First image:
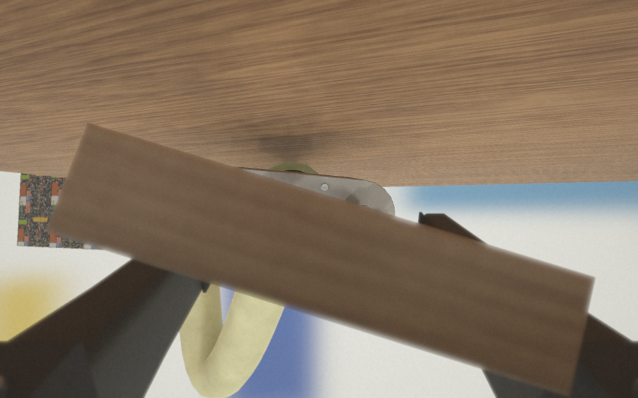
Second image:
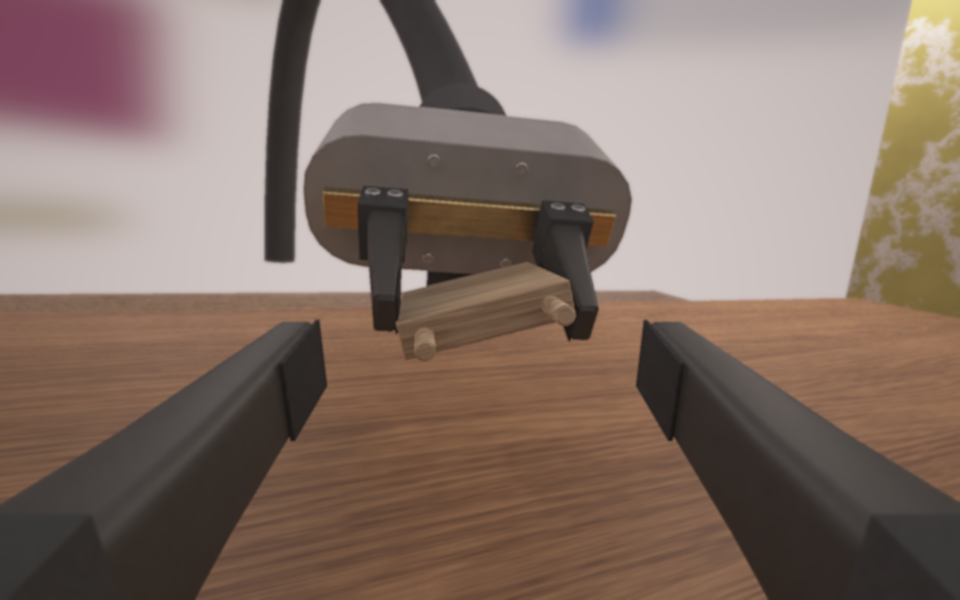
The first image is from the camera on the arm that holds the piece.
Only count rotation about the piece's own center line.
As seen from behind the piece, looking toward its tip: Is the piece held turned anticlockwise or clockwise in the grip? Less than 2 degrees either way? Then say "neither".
Clockwise

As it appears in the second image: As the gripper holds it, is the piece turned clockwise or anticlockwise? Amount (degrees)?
Anticlockwise, 17 degrees

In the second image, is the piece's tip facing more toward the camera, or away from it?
Toward
